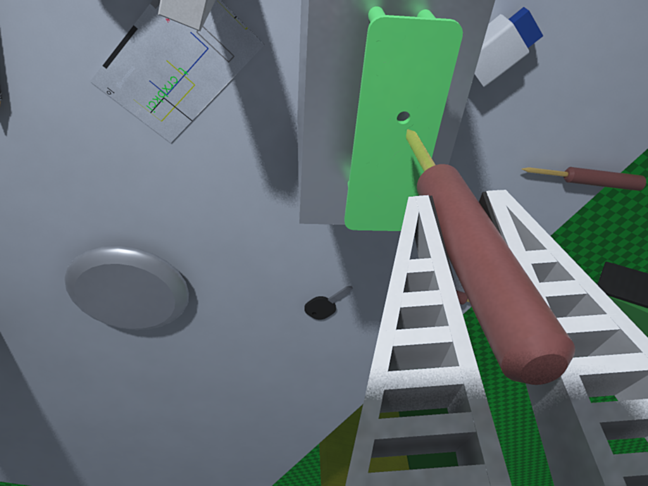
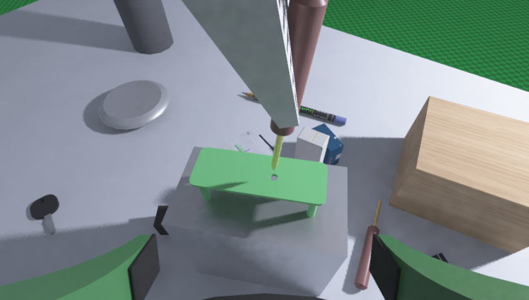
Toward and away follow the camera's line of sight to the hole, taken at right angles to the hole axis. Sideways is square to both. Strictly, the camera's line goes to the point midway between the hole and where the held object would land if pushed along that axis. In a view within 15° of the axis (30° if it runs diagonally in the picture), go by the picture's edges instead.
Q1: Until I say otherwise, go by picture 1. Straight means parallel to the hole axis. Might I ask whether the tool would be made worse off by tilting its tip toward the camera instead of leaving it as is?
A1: No
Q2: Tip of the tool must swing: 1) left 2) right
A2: 2
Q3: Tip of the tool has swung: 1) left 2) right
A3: 1
